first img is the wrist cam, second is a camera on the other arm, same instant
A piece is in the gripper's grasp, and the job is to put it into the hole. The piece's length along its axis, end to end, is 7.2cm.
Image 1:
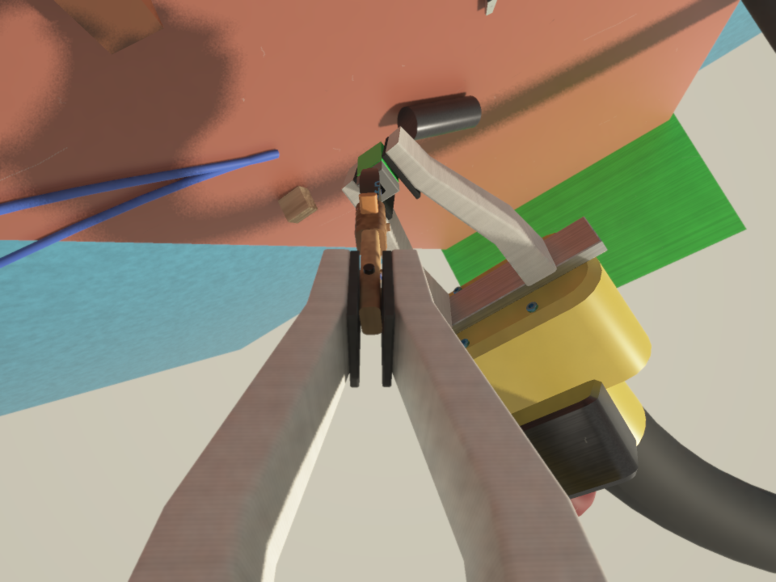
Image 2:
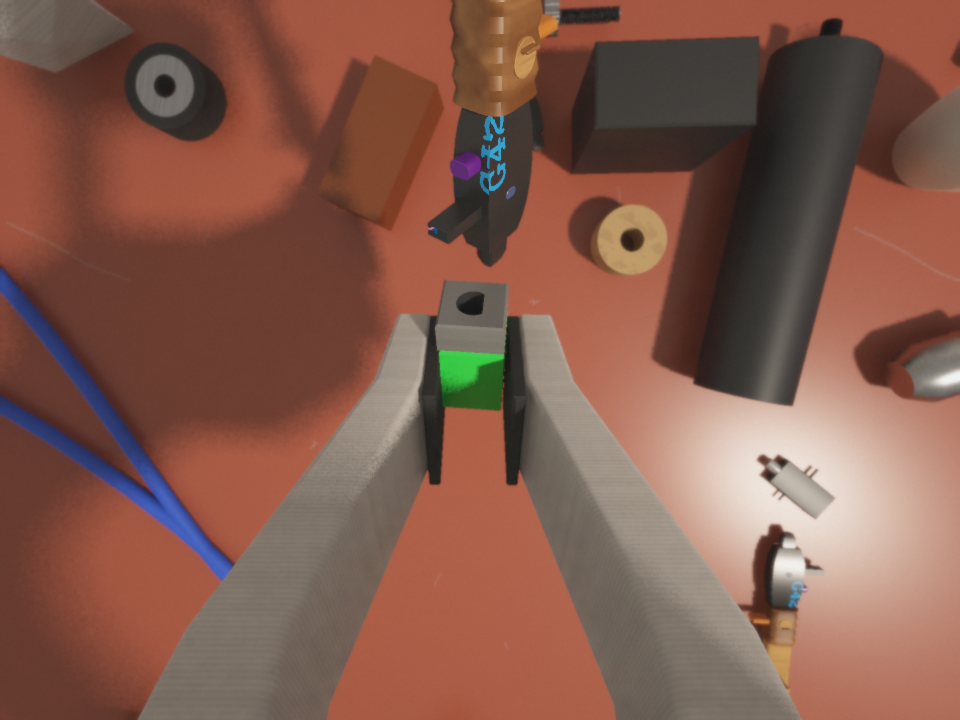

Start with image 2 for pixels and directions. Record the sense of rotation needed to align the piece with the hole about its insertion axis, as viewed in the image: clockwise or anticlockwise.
anticlockwise
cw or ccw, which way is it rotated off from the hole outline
cw
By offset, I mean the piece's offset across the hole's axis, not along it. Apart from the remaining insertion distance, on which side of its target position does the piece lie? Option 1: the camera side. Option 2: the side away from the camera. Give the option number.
2
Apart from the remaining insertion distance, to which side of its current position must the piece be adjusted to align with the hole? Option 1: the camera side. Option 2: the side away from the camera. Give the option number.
1
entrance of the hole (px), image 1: (378, 188)
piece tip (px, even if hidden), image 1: (371, 172)
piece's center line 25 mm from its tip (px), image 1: (371, 210)
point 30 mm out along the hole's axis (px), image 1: (379, 235)
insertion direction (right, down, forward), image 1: [-0.03, -0.67, 0.74]
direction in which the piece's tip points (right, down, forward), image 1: [-0.03, -0.67, 0.74]
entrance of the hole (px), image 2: (473, 303)
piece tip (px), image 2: (491, 260)
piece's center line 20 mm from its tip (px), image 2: (493, 151)
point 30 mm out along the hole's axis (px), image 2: (470, 129)
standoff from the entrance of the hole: 2.9 mm
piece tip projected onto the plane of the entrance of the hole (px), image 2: (491, 272)
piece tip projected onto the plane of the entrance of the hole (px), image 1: (371, 168)
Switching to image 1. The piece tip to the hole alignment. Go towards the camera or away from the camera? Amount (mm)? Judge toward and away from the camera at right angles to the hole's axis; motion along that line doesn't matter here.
7.8 mm away
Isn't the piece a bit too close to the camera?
Yes
